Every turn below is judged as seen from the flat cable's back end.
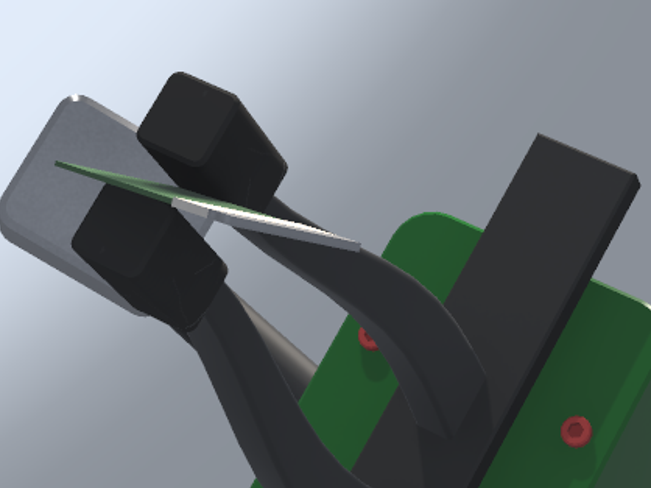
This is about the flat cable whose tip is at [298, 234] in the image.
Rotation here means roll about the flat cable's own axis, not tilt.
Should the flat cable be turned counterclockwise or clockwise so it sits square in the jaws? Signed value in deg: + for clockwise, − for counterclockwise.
-21
